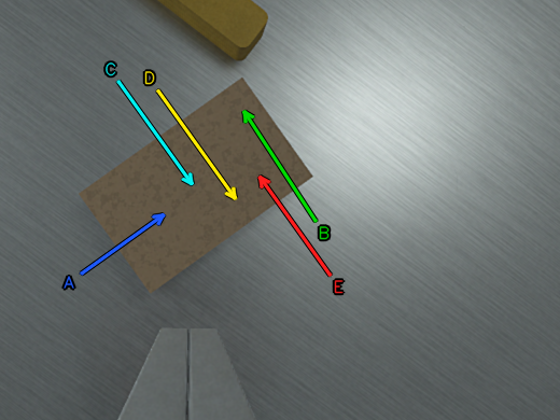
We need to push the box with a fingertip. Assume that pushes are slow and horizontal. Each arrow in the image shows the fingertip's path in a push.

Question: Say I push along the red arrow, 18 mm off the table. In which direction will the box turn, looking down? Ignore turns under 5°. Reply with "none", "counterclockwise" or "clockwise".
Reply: counterclockwise
